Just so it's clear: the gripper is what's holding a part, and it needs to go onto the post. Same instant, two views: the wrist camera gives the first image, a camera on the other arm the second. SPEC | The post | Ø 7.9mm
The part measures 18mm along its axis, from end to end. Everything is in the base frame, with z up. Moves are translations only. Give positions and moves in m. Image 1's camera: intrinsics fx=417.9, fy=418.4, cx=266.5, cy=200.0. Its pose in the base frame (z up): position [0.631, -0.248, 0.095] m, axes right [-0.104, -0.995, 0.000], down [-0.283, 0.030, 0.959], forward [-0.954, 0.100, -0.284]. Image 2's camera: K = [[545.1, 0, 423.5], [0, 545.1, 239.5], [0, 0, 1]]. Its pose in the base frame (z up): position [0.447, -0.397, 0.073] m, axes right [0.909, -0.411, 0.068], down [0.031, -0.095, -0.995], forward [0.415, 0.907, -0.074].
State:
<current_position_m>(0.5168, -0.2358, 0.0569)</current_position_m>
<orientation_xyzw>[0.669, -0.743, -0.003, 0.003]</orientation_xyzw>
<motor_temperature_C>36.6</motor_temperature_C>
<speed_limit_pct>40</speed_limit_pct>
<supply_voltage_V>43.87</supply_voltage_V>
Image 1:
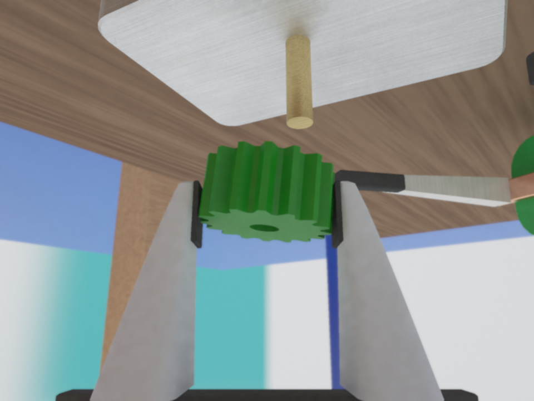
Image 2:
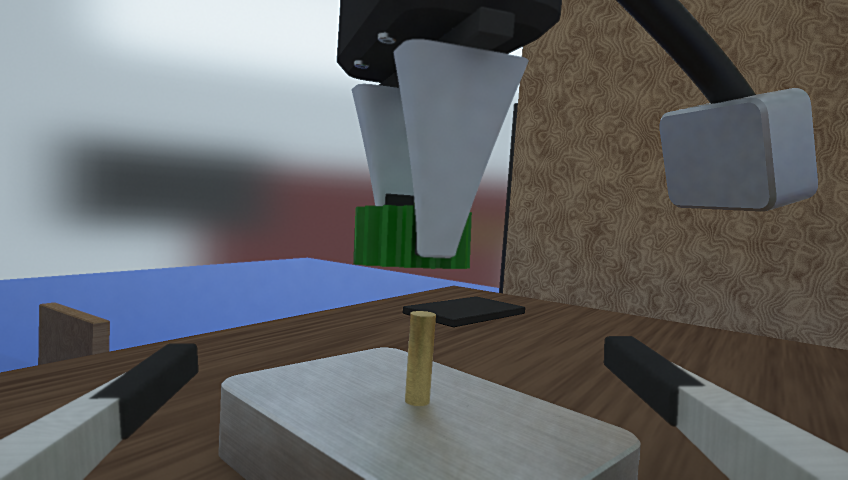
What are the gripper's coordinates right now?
(0.5168, -0.2358, 0.0569)
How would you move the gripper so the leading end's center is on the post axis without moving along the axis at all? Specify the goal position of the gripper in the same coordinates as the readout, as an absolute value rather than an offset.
(0.5180, -0.2447, 0.0569)
